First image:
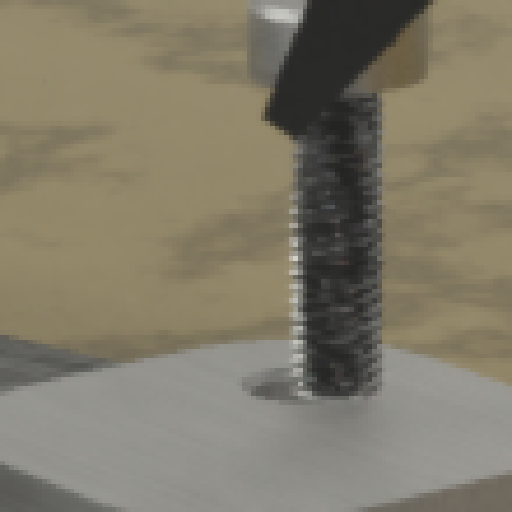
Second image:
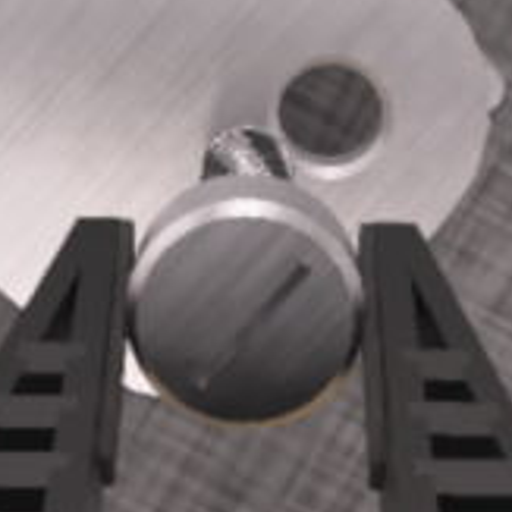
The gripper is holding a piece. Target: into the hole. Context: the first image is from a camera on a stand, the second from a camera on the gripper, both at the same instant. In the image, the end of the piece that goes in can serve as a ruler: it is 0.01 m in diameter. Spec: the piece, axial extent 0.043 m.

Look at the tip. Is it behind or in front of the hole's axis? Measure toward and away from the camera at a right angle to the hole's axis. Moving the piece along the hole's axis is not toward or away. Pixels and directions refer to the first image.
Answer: In front

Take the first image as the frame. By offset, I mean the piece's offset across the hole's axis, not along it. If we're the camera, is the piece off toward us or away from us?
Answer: toward us
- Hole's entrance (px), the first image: (303, 384)
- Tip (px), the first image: (336, 391)
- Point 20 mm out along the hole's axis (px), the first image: (305, 204)
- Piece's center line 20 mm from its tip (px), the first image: (337, 208)
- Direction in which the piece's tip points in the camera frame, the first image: [-0.03, 0.98, 0.18]
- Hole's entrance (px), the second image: (330, 117)
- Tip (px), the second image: (247, 170)
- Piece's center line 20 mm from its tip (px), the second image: (246, 229)
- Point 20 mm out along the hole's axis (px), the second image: (340, 169)
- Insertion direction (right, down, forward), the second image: [0.00, -0.15, 0.99]
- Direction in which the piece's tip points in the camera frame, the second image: [0.00, -0.15, 0.99]
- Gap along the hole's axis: 2.1 mm
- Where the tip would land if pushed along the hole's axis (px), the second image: (248, 164)
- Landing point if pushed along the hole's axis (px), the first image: (336, 410)
